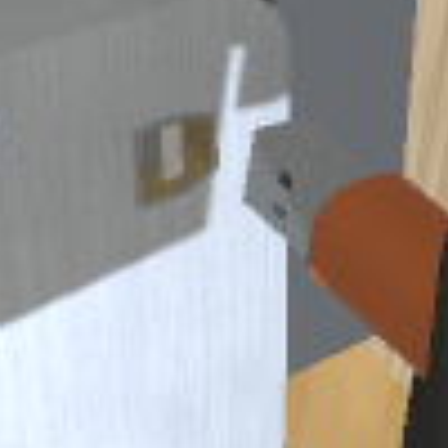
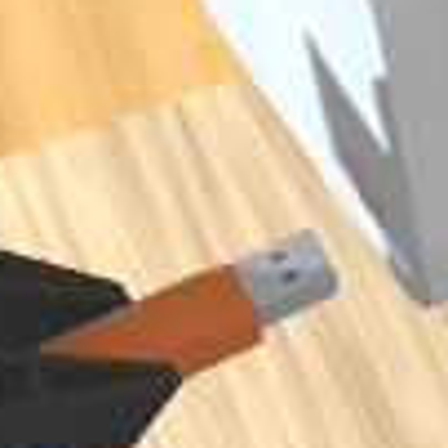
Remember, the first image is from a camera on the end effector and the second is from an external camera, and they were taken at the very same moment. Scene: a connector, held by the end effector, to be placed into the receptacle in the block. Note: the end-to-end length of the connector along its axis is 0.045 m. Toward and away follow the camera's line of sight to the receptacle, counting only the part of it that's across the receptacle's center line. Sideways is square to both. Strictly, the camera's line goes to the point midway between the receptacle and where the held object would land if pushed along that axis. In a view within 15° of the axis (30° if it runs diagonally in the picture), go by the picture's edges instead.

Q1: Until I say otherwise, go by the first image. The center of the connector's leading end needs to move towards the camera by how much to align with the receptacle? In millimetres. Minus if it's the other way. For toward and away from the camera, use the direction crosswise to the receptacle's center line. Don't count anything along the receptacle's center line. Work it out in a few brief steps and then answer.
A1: The first image: leading end at [278, 155], receptacle at [176, 156]
The second image: leading end at [325, 264], receptacle at [367, 191]
Let g be the gap along the axis, d the offset away from the first image's camera, and s the offset downward in the first image
s ≈ -6.8 mm
In the first image it looks 6.6 mm out along the axis: 0.72 g + 0.7 d + 0.02 s = 6.6
In the second image it looks 9.2 mm out along the axis: 0.98 g + 0.21 d - 0.05 s = 9.2
Solving: g = 9.0 mm, d = 0.4 mm
So: +0.4
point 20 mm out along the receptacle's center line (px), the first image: [291, 269]
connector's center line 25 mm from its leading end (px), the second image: [155, 342]
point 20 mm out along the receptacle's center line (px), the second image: [232, 252]
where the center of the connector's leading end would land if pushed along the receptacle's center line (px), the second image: [384, 237]
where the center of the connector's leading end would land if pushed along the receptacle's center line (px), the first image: [228, 109]
